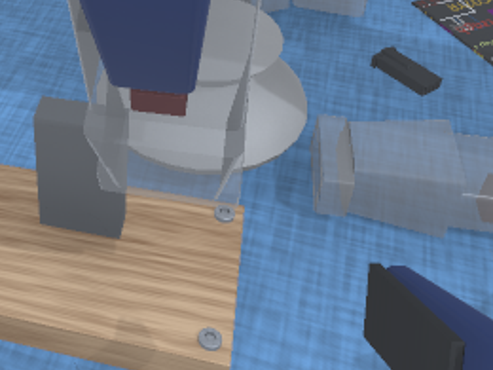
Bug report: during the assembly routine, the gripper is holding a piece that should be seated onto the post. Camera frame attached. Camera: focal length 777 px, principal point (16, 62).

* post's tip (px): (81, 112)
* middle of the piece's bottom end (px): (171, 168)
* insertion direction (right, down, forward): [0.06, 0.79, 0.61]
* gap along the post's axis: 9.3 mm
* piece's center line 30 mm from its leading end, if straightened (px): (180, 62)
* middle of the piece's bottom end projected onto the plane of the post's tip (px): (168, 197)
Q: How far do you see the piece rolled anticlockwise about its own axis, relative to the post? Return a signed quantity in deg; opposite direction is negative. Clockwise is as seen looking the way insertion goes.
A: 1
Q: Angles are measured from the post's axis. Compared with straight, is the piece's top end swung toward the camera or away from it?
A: The top end is swung toward the camera.
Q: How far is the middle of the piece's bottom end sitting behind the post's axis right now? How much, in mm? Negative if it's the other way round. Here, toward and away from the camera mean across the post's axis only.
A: -27.8
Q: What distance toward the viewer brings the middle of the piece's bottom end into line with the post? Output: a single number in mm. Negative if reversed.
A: -27.8
